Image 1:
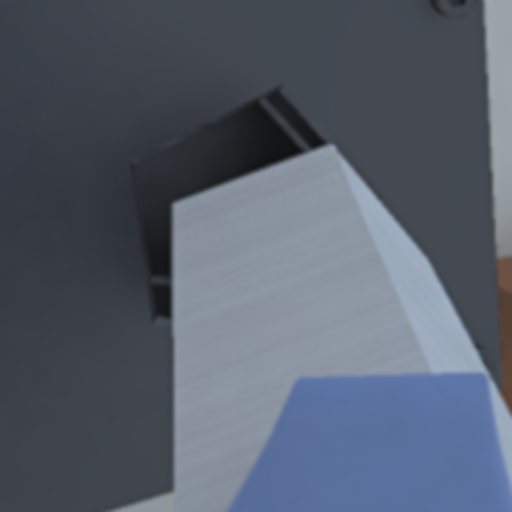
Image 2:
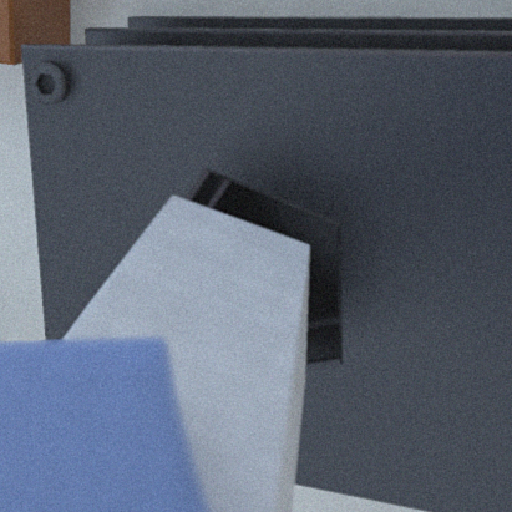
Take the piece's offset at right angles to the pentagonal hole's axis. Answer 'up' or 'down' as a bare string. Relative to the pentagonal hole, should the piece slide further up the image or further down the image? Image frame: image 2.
down

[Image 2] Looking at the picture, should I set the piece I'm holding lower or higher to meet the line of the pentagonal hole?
lower

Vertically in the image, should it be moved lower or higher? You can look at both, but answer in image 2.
Lower

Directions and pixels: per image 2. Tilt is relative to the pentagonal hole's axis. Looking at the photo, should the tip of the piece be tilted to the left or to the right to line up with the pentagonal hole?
To the right.

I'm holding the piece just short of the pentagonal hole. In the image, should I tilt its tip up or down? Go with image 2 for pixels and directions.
Up

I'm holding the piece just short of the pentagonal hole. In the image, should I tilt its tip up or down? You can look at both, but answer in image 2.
Up

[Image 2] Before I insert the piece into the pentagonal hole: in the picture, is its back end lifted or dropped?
Lifted

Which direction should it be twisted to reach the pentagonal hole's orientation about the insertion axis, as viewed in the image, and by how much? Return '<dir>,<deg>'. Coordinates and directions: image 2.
counterclockwise,2
